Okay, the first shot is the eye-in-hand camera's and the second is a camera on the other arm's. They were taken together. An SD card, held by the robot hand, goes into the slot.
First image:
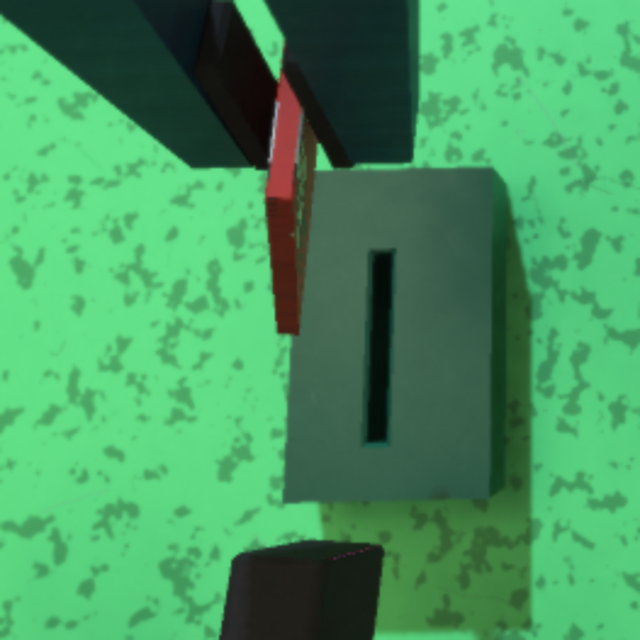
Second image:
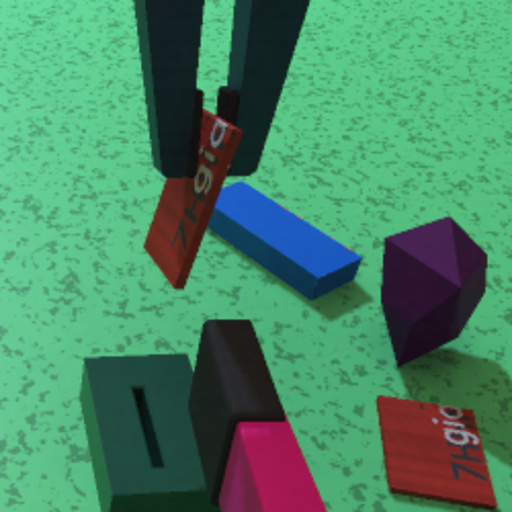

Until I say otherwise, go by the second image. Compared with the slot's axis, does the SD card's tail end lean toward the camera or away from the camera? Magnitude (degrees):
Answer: Away, 20°
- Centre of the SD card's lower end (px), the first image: (299, 223)
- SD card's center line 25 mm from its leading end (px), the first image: (295, 106)
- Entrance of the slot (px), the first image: (378, 346)

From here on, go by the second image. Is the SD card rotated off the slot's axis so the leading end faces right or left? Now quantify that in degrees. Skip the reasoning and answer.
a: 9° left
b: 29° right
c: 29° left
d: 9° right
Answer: a

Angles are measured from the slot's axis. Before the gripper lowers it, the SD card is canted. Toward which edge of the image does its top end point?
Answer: Right
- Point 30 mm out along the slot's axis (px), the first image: (312, 338)

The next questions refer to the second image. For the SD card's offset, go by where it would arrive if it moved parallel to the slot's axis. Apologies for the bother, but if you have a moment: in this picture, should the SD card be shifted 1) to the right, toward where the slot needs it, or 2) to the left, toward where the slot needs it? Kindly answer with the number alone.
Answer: 1

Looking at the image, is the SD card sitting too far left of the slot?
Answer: Yes
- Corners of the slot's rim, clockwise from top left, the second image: (133, 388), (143, 387), (165, 466), (153, 466)
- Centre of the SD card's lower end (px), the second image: (161, 267)
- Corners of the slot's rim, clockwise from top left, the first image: (372, 253), (391, 252), (386, 443), (365, 443)
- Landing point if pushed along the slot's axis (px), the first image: (383, 259)
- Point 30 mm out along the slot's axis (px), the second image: (167, 328)
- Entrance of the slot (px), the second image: (148, 425)

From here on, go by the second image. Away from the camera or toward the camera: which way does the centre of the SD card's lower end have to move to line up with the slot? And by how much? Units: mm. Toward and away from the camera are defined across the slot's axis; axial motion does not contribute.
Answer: Toward, 11 mm

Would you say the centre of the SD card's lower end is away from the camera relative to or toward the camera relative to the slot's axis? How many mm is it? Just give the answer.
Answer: Away, 11 mm
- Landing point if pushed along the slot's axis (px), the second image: (139, 390)

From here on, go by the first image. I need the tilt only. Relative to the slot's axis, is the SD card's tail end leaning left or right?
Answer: Right

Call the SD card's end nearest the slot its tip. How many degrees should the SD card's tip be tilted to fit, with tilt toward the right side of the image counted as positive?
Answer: 14°
